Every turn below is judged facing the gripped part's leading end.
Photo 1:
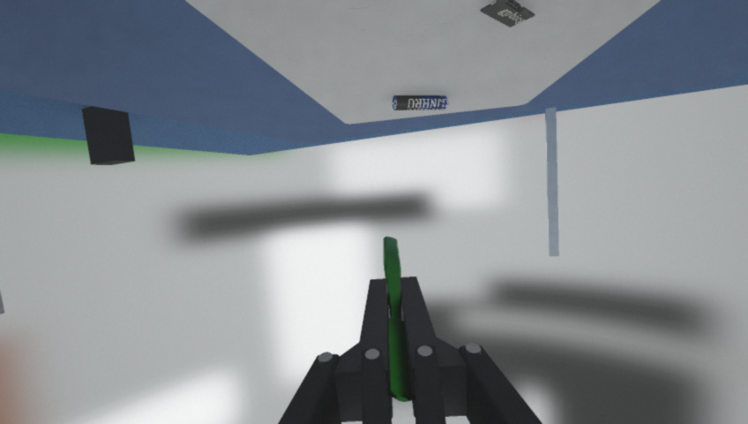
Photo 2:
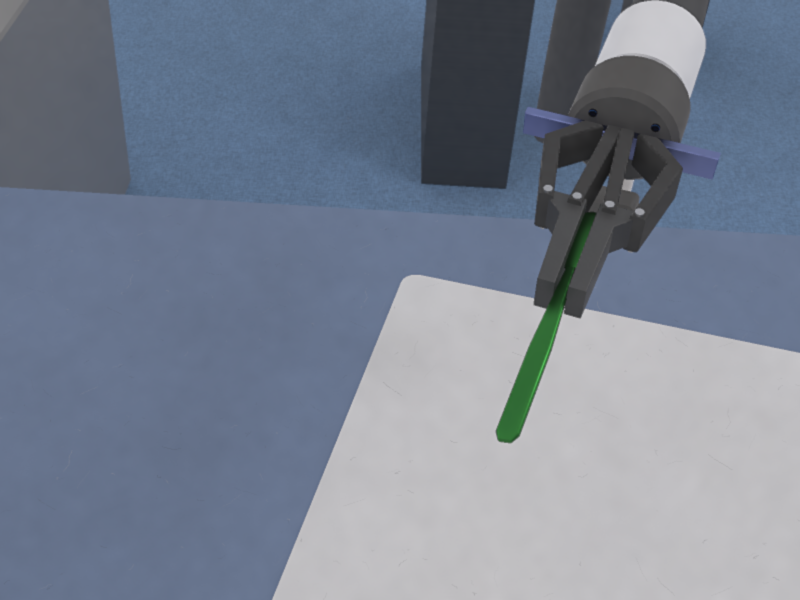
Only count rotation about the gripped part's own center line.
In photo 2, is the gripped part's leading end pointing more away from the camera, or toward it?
toward
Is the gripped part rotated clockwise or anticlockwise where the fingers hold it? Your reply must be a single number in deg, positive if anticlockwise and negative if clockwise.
19
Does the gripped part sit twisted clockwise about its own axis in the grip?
no
